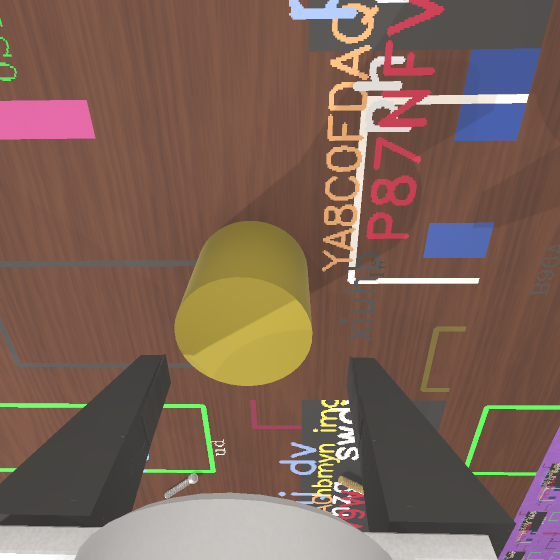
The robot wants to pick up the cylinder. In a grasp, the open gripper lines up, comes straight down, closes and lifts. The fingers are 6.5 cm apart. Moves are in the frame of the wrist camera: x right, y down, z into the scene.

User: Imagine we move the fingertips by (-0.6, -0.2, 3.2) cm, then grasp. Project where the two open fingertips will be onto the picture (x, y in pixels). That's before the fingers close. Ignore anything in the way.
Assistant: (173, 349) and (321, 351)

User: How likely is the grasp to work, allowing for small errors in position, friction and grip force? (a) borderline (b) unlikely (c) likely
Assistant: a

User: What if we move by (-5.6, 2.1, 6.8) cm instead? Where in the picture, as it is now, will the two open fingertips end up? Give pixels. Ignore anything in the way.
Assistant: (96, 380) and (219, 382)

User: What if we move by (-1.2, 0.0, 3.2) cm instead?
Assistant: (159, 353) and (307, 355)
